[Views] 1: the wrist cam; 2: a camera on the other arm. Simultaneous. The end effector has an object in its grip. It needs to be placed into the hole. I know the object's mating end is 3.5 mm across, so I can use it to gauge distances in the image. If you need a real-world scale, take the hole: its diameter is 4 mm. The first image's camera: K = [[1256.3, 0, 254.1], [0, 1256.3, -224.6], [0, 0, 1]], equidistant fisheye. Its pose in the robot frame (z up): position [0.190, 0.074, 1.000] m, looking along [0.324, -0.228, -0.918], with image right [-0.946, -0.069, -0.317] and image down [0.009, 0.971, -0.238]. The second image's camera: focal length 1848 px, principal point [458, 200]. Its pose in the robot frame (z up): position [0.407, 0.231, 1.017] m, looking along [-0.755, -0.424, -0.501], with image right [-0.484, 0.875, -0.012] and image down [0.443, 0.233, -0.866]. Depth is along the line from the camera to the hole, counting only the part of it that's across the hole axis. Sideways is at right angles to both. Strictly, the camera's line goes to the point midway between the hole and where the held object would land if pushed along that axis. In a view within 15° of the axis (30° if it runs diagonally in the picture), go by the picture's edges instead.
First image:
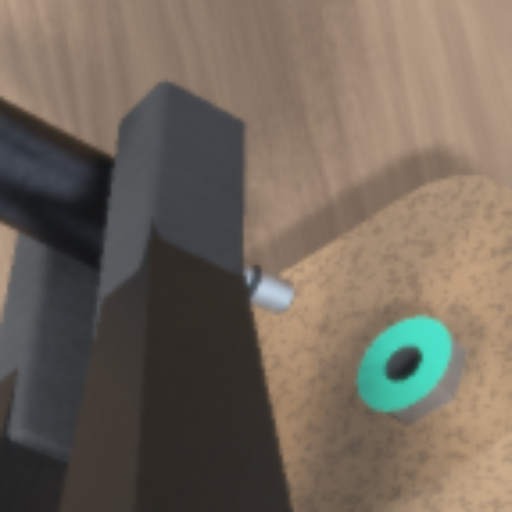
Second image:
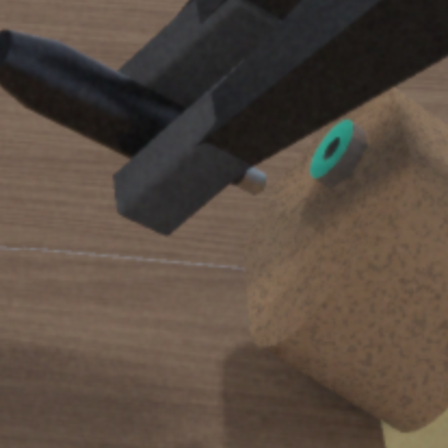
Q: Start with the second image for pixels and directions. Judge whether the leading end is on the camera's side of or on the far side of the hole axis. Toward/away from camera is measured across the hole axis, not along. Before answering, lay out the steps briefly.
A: The second image: leading end at [260, 185], hole at [331, 148]
The first image: leading end at [286, 299], hole at [403, 363]
Let g be the gap along the axis, d the offset away from the second image's camera, and s the offset downward in the second image
s ≈ 9.9 mm
In the second image it looks 5.4 mm out along the axis: 0.93 g + 0.35 d - 0.01 s = 5.4
In the first image it looks -2.8 mm across the axis (right is positive): 1.0 d + 0.03 s = -2.8
Solving: g = 7.1 mm, d = -3.1 mm
Answer: camera's side
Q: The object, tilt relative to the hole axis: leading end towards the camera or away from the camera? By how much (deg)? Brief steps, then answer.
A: If it were straight, the object would be seen about 70° from end-on
It's seen about 55° from end-on
Its back end leans 70 - 55 = 15° towards the camera, so its leading end points away from the camera
Answer: away, 15°
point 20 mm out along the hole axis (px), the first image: [270, 243]
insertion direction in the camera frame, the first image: [0.60, 0.73, 0.33]
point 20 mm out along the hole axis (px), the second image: [220, 73]
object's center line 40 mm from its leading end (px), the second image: [27, 67]
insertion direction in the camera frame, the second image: [0.75, 0.51, 0.42]
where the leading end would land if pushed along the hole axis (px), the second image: [299, 210]
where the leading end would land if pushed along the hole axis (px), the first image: [329, 337]
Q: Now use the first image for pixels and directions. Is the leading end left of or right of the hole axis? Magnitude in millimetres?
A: left, 2.7 mm
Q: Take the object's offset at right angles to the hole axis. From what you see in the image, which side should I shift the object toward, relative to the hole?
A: The right
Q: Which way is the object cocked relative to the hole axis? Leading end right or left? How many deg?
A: right, 15°
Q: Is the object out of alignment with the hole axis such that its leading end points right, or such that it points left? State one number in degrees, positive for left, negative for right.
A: -15
